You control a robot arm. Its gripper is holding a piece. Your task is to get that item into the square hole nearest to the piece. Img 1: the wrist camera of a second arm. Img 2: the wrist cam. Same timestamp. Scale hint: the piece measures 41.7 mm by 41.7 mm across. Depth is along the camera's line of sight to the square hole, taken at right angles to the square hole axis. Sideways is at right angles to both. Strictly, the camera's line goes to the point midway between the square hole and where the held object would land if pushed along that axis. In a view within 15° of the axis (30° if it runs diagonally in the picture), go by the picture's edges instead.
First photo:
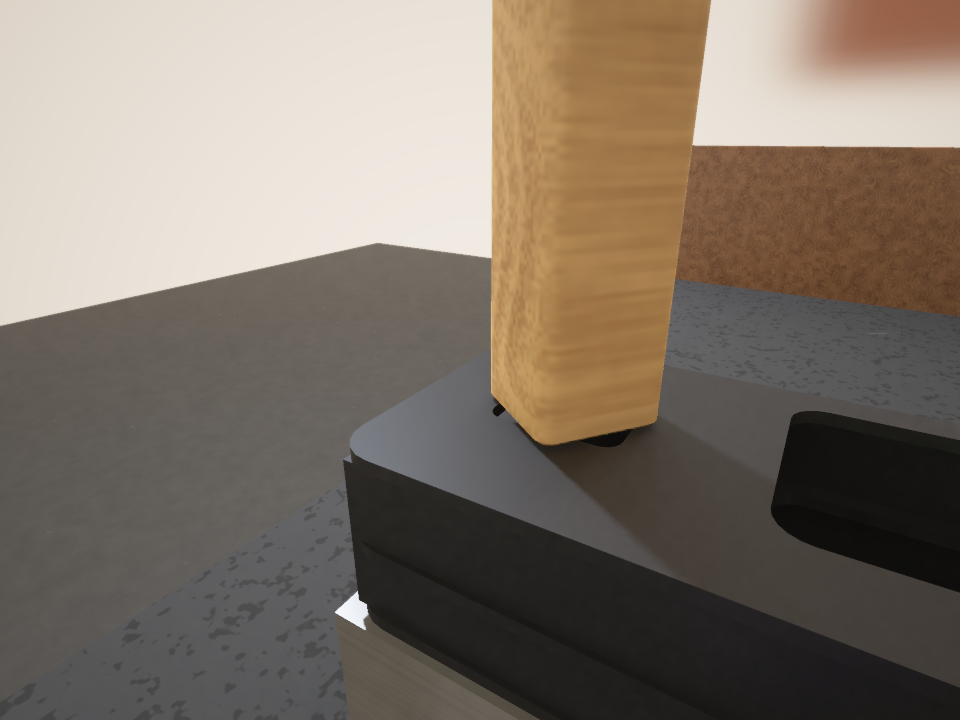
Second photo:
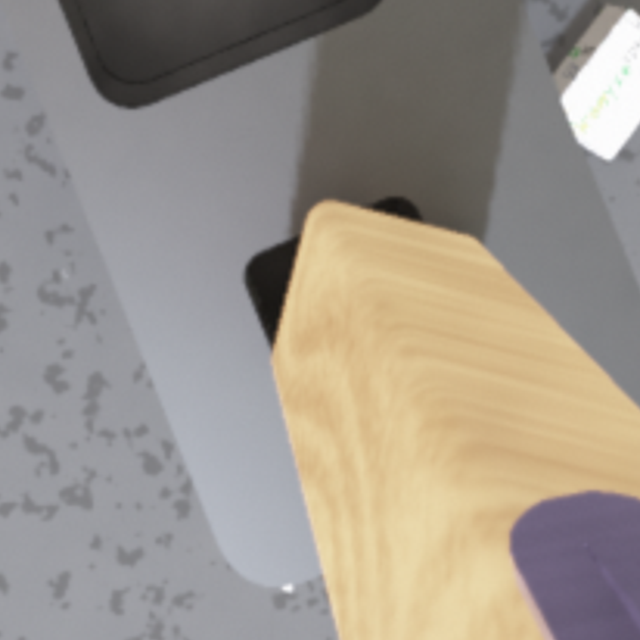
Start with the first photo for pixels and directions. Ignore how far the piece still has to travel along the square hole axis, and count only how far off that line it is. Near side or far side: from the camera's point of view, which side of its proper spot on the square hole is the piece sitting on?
Near side
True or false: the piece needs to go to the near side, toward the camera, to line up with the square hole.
False
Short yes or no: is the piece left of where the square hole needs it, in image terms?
Yes
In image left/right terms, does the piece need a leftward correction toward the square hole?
No
